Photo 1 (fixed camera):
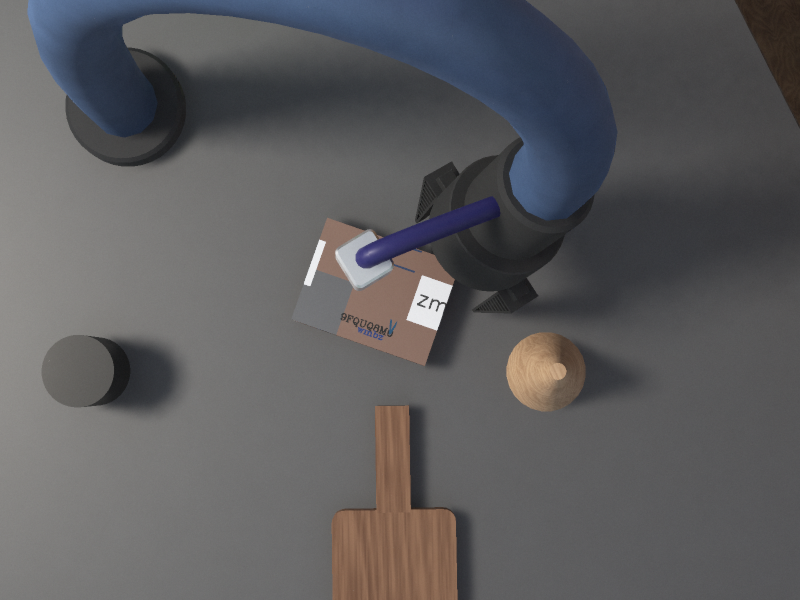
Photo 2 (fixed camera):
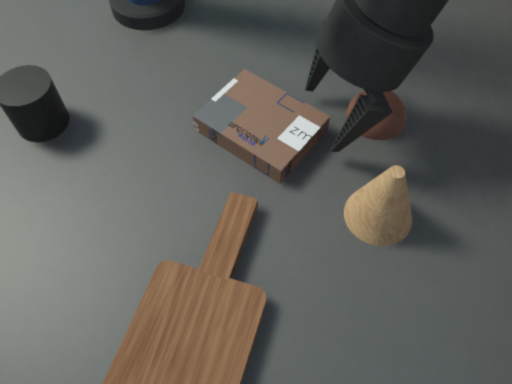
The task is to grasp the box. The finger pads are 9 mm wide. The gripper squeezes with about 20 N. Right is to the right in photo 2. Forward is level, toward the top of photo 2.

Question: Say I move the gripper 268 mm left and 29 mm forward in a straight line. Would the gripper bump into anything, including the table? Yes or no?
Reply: Yes
